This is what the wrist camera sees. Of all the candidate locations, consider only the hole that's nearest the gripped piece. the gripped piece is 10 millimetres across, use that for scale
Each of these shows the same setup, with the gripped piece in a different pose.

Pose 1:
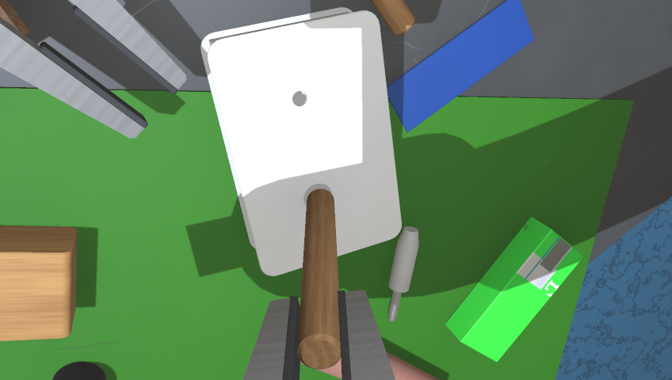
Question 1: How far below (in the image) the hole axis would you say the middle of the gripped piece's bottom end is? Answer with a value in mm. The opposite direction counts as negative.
0
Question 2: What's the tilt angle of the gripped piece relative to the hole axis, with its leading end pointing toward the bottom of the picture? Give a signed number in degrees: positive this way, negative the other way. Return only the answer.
-1.4
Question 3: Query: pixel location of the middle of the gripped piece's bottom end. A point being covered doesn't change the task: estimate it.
x=320, y=200
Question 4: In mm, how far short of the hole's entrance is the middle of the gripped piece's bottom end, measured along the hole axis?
3 mm

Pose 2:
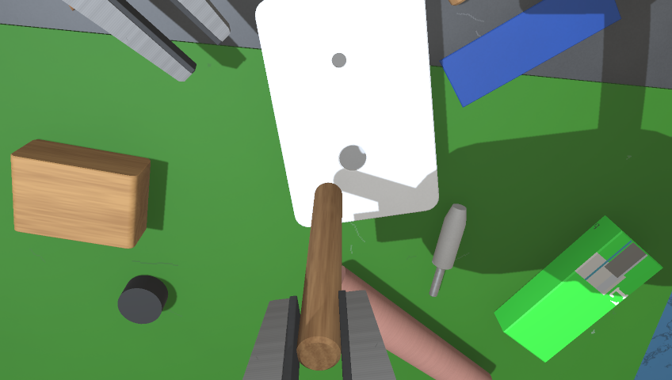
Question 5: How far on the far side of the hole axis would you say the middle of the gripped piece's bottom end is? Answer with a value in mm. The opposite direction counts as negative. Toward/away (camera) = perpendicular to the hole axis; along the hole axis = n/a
6
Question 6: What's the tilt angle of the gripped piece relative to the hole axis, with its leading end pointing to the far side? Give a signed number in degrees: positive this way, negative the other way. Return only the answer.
-1.7
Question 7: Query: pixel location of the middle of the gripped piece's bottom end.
x=328, y=194
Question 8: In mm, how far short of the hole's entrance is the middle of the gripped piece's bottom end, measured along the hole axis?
17 mm

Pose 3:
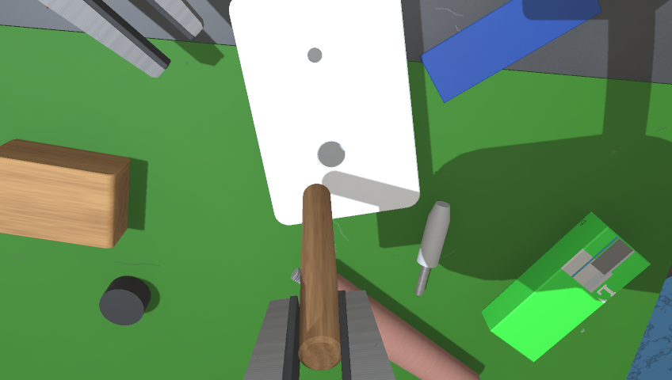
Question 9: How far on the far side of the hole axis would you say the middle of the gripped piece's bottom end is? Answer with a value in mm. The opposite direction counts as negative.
10
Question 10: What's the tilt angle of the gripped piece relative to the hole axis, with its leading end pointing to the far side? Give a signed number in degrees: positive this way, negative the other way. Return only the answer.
-2.2
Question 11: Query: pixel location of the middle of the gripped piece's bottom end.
x=316, y=195
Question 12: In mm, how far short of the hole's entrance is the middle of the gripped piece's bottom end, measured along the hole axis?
15 mm

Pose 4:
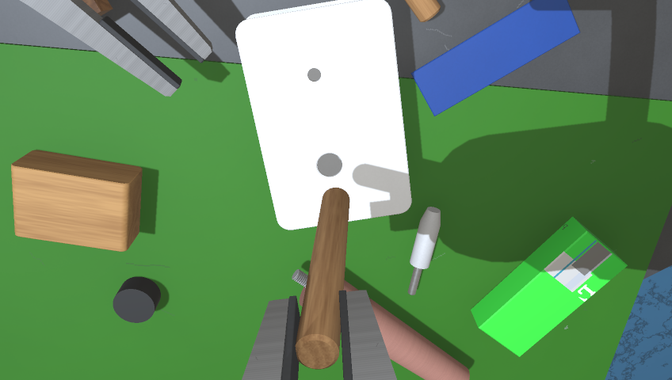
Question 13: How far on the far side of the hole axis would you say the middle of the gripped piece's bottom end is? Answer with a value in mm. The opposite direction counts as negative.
2
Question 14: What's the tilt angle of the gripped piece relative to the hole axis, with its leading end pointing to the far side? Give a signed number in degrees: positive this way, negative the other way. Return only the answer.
-0.3
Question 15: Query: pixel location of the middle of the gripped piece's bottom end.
x=336, y=198
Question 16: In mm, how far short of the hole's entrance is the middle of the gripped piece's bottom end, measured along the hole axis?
29 mm

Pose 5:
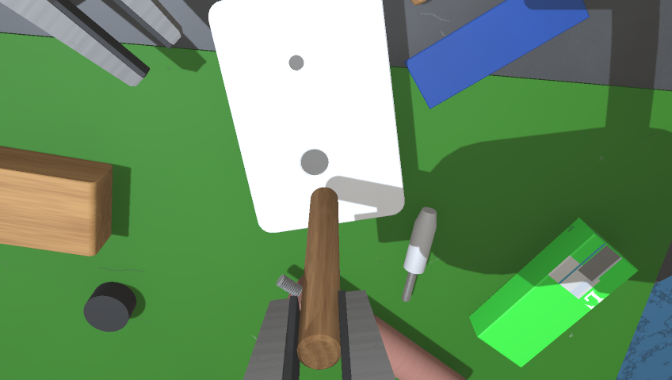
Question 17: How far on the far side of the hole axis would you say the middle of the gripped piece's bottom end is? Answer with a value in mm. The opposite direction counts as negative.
9
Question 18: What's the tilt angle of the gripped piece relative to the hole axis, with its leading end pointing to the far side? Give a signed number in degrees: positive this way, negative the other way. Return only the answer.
-0.1
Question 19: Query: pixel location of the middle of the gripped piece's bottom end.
x=324, y=198
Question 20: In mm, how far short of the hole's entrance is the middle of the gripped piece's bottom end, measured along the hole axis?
12 mm
